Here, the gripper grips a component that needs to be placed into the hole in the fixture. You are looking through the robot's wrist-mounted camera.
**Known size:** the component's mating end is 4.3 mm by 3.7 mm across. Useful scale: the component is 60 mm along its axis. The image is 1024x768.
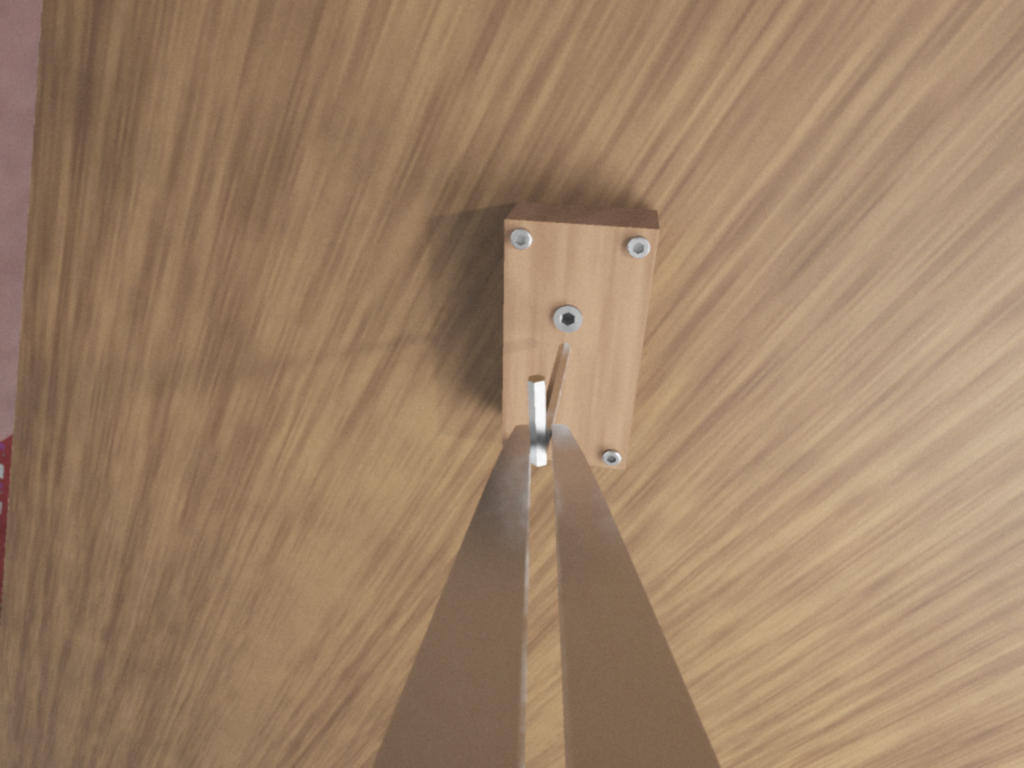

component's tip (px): (564, 348)
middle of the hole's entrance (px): (567, 319)
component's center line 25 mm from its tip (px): (555, 385)
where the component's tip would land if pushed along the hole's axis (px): (567, 338)
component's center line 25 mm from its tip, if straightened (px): (555, 385)
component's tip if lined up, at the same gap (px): (565, 328)
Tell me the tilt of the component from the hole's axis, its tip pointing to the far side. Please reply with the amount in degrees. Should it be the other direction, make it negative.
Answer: 0
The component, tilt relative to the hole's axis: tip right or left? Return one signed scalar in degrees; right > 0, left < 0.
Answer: 0
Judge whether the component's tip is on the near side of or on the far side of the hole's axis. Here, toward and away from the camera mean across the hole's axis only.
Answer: far side
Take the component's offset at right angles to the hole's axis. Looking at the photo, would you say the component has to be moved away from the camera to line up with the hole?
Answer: No
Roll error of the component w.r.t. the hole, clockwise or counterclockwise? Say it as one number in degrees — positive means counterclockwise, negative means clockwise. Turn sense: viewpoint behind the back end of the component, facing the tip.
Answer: 4
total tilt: 0°
